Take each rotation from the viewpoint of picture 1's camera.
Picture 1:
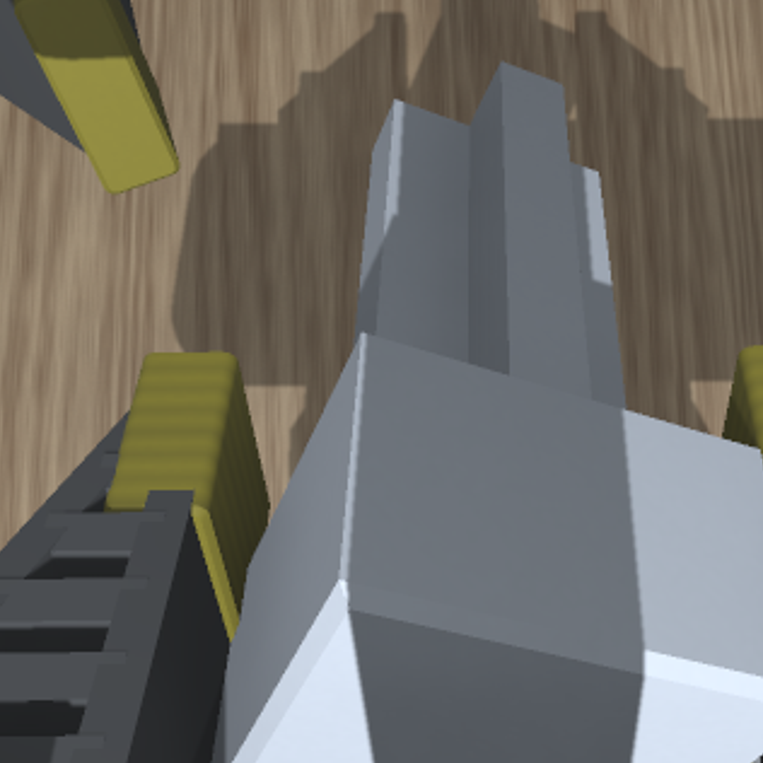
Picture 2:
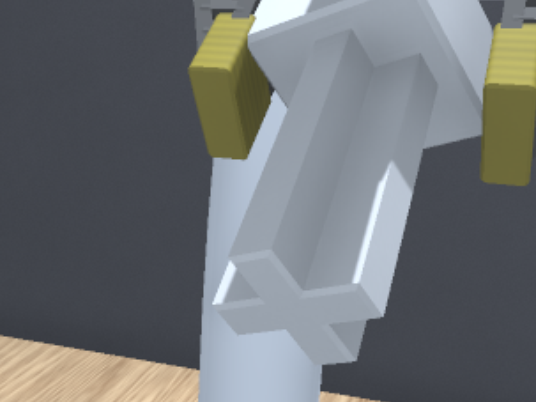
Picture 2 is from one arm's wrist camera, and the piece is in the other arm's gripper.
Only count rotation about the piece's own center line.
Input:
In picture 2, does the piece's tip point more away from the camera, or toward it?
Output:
toward
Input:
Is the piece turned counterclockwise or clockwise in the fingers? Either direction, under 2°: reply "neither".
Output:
clockwise
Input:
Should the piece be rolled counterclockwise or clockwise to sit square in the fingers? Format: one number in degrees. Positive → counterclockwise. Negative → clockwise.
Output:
24
